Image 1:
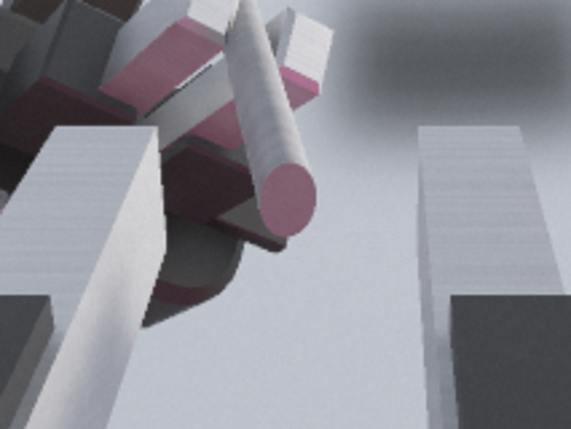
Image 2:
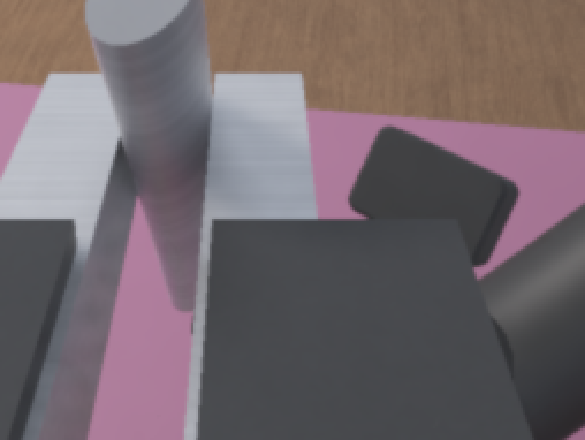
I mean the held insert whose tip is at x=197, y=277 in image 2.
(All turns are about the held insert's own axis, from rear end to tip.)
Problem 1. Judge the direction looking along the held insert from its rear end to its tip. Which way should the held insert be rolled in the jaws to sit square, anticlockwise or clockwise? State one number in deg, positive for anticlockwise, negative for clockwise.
31.2
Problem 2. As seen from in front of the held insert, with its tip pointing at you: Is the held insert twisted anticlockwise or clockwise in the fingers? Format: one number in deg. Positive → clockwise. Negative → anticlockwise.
-31.2
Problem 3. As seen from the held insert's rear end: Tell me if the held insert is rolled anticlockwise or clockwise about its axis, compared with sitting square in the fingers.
Clockwise
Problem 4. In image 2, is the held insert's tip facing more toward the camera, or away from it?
Away
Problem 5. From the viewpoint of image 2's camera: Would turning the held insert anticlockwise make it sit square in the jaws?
Yes
